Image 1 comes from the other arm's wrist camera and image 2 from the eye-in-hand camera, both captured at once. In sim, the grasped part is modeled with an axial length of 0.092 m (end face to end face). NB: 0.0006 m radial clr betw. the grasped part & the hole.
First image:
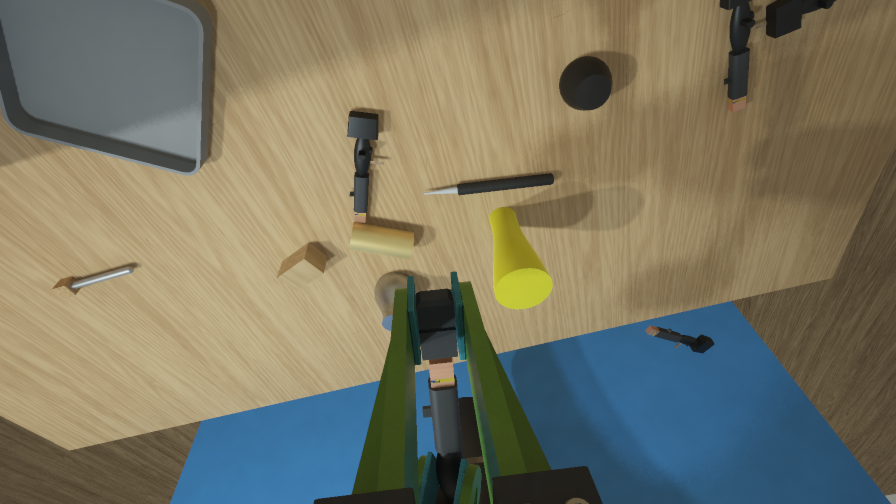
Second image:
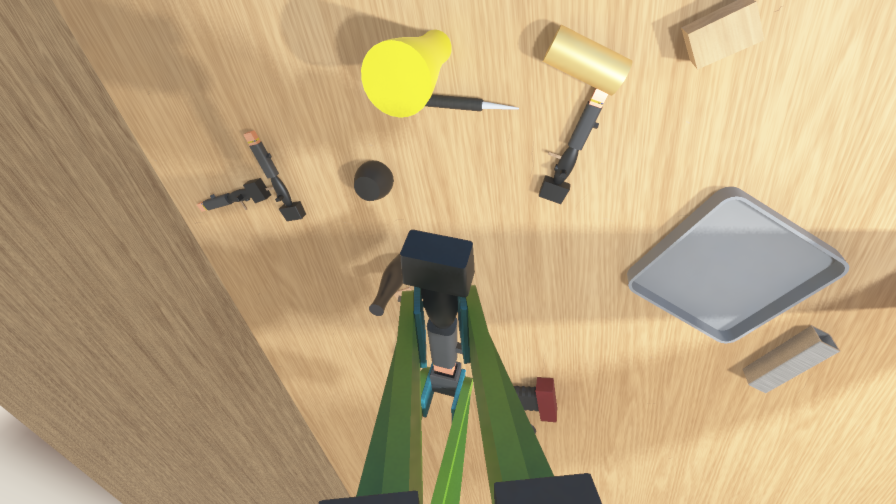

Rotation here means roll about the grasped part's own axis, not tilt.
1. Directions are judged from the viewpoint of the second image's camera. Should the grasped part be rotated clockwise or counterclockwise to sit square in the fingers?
counterclockwise

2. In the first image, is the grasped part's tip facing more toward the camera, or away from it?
toward

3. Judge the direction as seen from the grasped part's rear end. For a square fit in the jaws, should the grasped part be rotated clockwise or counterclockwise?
counterclockwise
